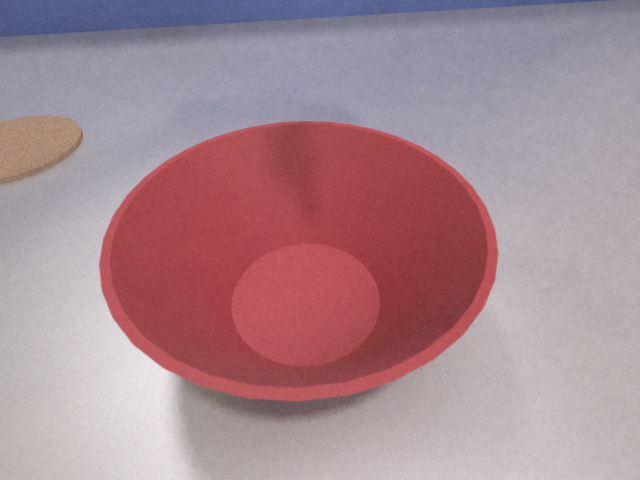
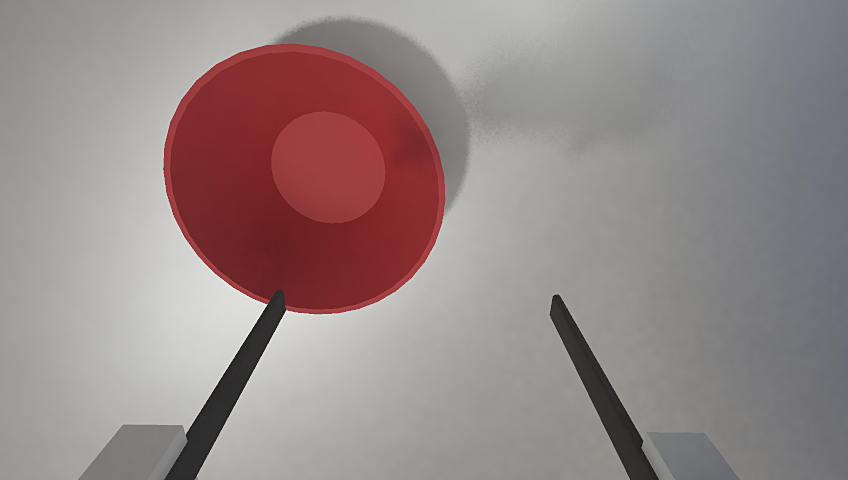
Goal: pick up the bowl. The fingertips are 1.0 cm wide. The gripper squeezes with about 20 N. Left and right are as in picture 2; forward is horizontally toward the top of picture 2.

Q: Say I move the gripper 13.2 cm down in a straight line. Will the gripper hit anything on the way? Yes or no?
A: No
